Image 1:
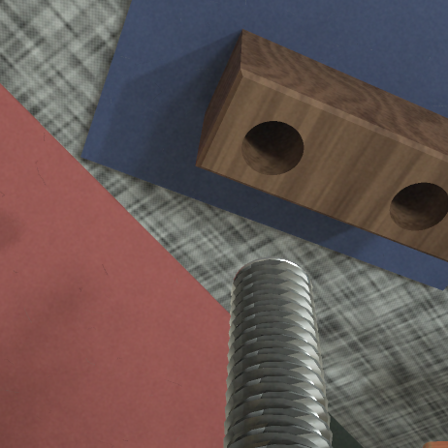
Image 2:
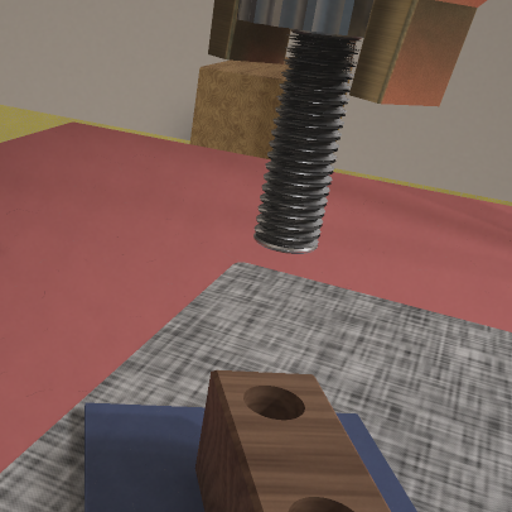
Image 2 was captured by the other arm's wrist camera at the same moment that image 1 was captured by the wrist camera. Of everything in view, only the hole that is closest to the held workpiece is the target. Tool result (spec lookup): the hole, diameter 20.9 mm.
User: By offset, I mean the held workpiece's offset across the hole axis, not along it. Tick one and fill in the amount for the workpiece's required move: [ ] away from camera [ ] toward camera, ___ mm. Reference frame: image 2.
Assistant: Away from camera, 3.5 mm

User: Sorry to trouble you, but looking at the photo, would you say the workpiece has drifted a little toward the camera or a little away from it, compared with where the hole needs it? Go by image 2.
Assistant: toward
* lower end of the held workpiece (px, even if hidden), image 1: (271, 285)
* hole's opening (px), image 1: (272, 148)
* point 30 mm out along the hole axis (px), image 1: (276, 199)
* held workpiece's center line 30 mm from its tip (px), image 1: (275, 392)
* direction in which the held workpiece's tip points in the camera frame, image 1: [0.04, -0.50, 0.87]
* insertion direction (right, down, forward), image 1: [0.03, -0.50, 0.87]
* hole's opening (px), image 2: (274, 402)
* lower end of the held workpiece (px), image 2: (284, 242)
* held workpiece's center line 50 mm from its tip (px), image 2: (318, 69)
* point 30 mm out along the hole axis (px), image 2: (290, 323)
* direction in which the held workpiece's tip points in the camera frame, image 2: [-0.10, 0.90, 0.42]
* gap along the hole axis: 57.2 mm
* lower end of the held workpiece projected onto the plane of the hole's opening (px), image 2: (253, 403)
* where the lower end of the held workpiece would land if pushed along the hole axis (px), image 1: (266, 167)

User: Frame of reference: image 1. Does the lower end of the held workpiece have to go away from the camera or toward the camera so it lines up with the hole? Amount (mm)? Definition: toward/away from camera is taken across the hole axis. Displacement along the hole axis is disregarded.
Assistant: toward, 7.1 mm
